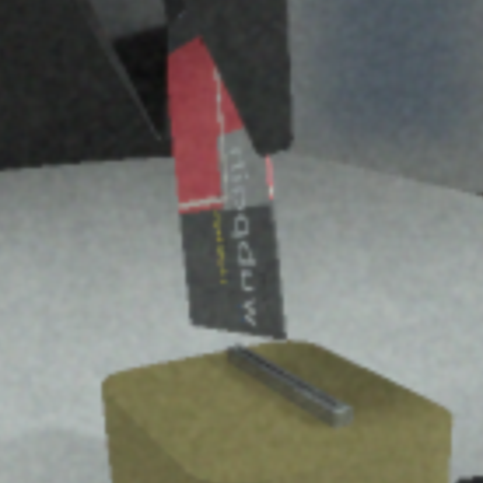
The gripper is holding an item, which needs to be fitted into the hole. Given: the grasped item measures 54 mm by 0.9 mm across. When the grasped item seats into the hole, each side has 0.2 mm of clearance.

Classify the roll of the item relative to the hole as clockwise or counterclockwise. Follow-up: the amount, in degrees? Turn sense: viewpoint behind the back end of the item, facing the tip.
0°
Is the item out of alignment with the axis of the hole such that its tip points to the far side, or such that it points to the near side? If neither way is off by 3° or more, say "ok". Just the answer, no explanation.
Near side
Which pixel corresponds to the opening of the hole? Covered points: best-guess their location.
[283, 373]
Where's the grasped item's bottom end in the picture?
[233, 332]
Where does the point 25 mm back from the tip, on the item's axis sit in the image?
[223, 234]
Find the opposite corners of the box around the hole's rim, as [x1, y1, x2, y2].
[236, 347, 338, 405]
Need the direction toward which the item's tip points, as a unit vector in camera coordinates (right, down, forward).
[0.09, 0.99, 0.14]
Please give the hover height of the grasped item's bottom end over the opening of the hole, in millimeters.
14.0 mm
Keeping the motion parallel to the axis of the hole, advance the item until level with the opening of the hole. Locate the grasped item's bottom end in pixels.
[235, 383]
